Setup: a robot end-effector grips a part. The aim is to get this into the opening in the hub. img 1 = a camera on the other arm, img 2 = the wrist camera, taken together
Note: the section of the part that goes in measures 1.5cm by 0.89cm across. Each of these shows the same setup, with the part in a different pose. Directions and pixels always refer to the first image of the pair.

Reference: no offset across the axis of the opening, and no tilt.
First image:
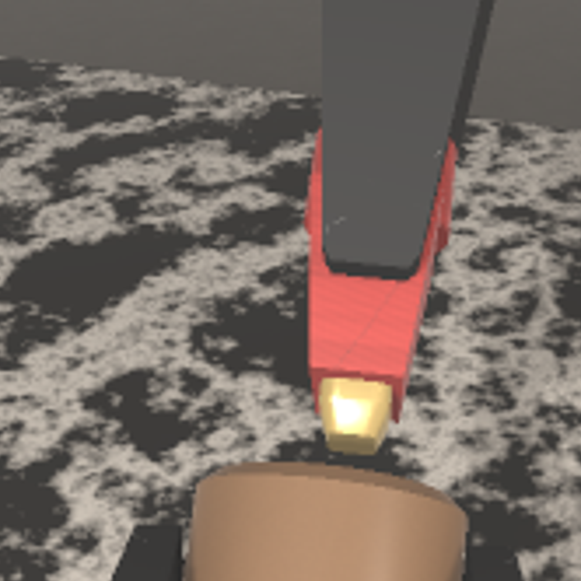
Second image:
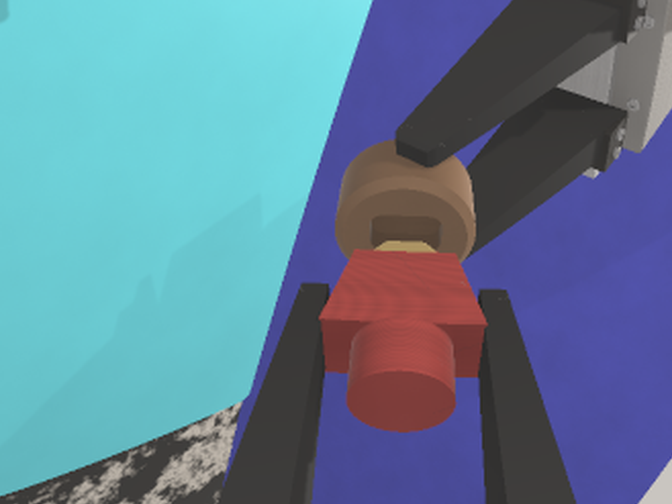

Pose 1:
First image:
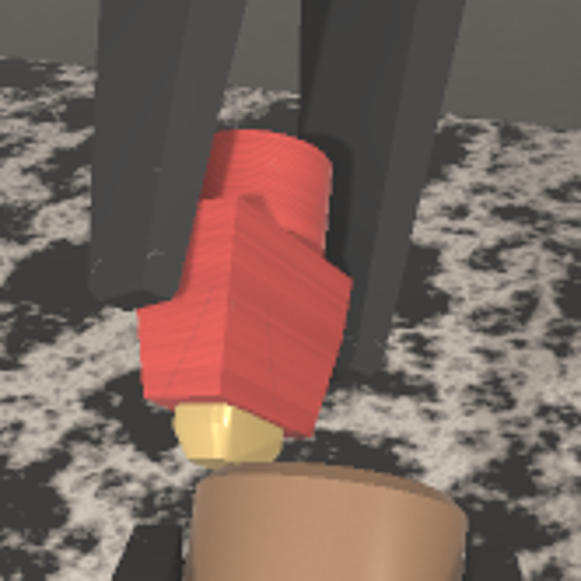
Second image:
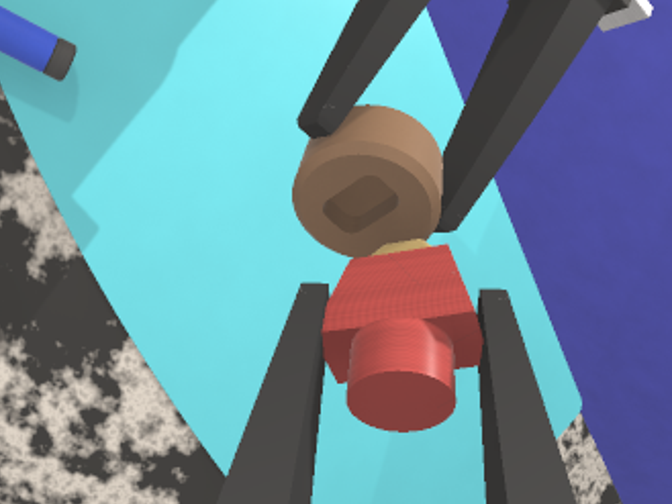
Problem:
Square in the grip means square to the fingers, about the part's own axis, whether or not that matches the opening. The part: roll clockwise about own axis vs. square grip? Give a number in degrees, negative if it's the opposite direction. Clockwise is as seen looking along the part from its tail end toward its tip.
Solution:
-15
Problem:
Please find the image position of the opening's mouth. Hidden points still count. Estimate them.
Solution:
(346, 492)
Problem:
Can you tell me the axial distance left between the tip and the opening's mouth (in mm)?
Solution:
1.4

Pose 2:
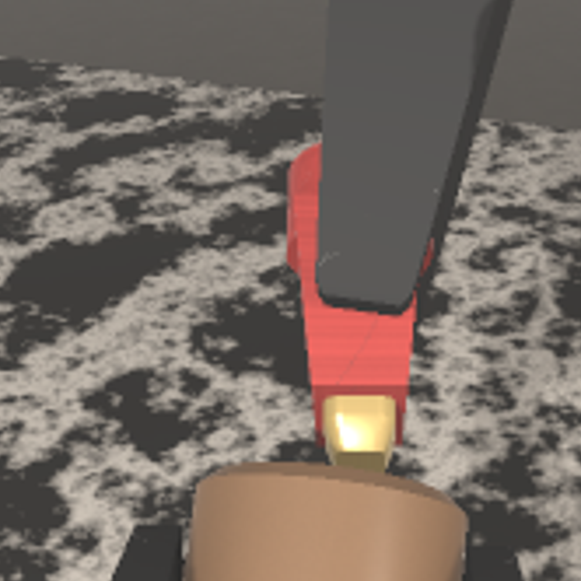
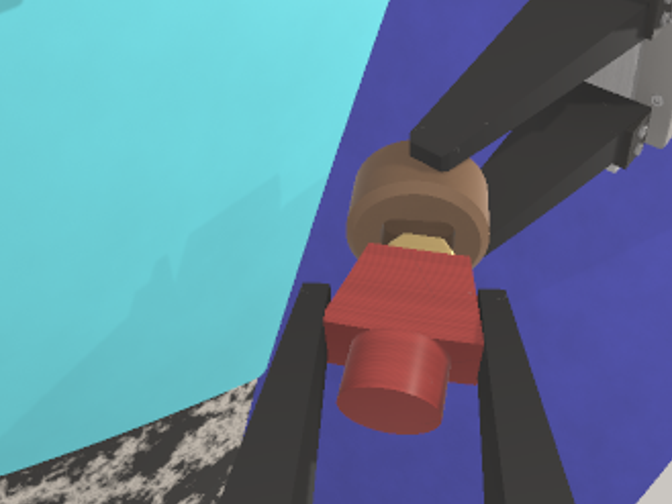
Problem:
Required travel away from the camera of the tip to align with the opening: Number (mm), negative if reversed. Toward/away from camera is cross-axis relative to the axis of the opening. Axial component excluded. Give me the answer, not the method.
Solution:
1.3
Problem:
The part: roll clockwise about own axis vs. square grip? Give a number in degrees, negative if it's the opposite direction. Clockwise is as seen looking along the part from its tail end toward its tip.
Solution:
-1
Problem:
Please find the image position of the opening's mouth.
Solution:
(346, 492)
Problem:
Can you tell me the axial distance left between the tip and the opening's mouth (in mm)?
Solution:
3.5

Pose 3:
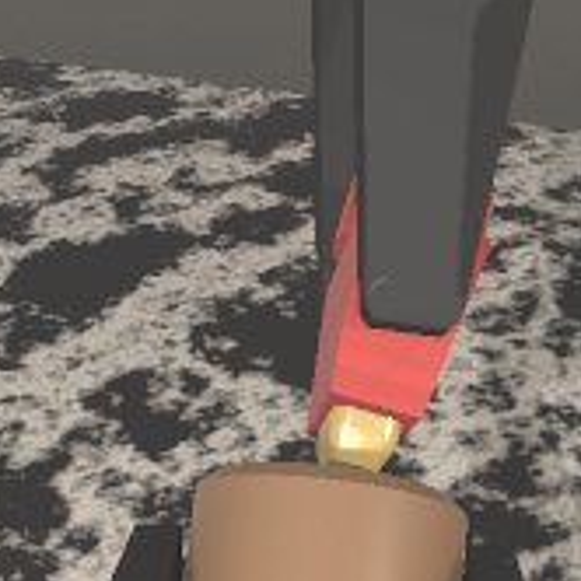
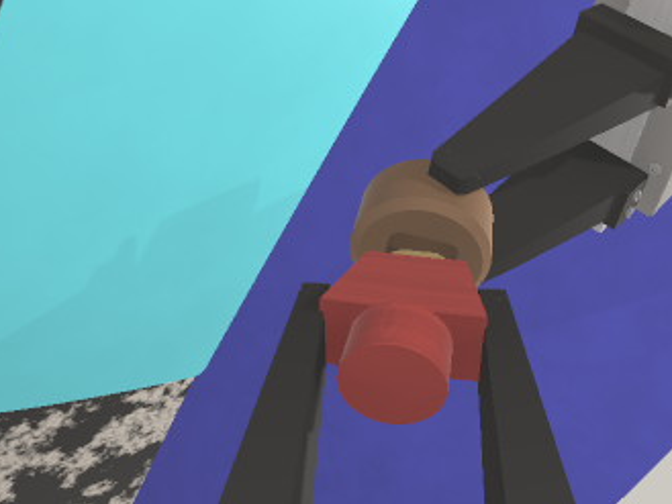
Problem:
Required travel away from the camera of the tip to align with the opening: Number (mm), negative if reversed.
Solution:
-0.5
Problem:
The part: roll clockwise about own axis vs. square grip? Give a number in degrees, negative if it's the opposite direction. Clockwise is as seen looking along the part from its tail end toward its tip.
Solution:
1
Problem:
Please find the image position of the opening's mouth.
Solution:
(346, 492)
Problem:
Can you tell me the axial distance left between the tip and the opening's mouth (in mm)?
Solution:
2.6
